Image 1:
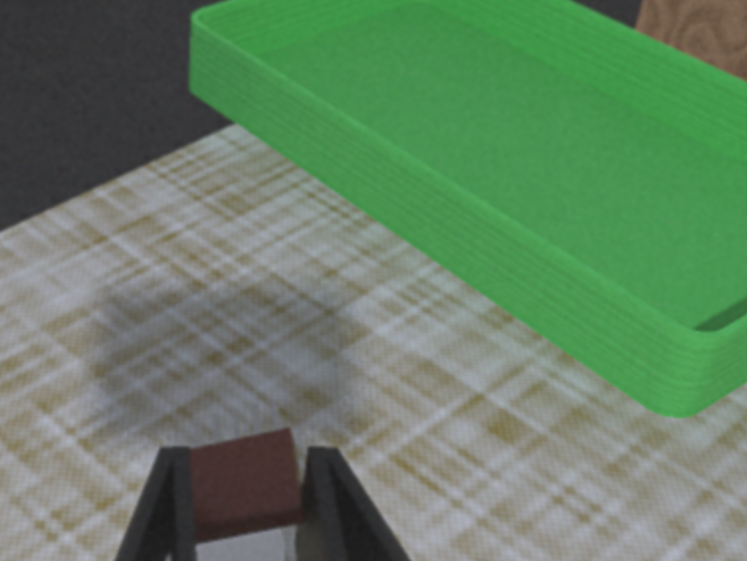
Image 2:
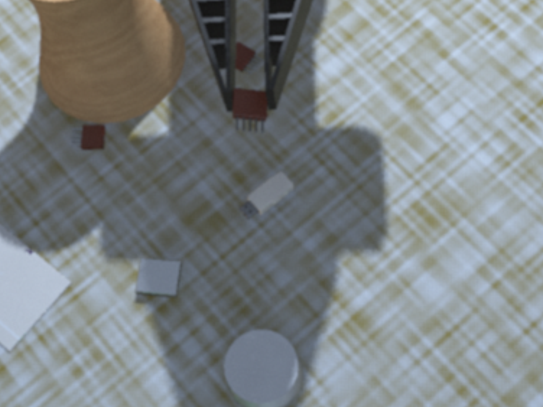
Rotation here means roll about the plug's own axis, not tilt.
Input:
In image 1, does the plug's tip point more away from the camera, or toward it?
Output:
Away

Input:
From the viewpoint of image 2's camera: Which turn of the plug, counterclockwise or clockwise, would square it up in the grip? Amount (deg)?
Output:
Counterclockwise, 18 deg

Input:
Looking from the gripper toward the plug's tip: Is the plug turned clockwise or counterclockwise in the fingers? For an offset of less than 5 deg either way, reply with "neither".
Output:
Counterclockwise
